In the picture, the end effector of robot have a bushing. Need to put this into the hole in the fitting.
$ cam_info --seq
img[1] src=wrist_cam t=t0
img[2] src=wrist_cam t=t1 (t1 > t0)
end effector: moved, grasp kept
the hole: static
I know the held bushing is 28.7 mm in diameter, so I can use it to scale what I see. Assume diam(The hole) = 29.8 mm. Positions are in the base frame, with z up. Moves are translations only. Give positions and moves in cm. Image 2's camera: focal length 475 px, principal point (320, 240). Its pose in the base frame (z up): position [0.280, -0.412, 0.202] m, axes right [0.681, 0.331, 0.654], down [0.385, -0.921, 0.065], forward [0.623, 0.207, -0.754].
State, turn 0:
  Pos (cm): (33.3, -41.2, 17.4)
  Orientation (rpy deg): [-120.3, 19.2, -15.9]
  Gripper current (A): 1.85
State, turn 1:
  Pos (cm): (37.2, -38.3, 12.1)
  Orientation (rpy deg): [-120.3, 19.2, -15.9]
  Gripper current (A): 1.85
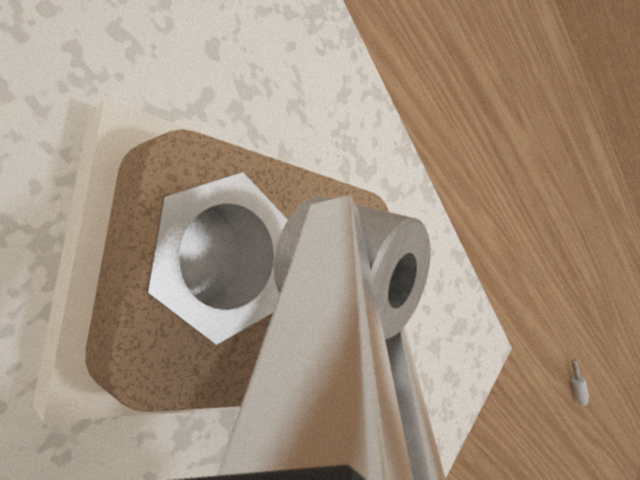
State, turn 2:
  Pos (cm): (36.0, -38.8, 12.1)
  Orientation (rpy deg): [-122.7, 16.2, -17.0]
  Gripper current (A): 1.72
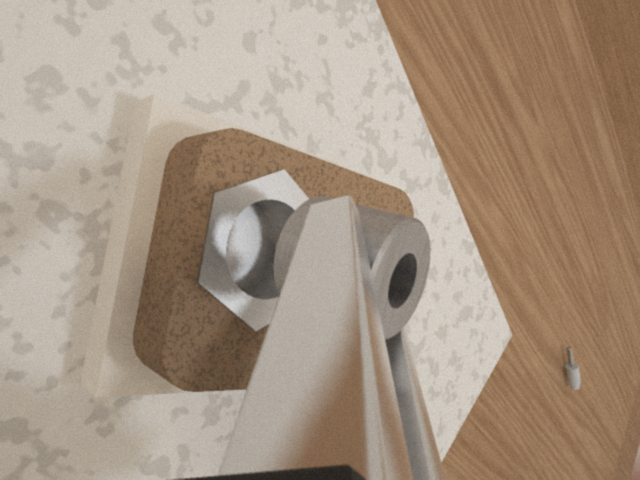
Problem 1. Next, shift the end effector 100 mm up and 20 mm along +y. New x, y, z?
(36.0, -36.8, 22.1)
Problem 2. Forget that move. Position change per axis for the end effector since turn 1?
(-1.2, -0.5, 0.0)
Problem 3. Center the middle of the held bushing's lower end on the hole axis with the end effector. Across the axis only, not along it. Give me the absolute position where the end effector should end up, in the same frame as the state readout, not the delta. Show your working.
Now at (36.0, -38.8, 12.1)
Move by (0.3, 0.0, 0.0)
x: 36.0 + 0.3 = 36.3
y: -38.8 + 0.0 = -38.8
z: 12.1 + 0.0 = 12.1
=> (36.3, -38.8, 12.1)
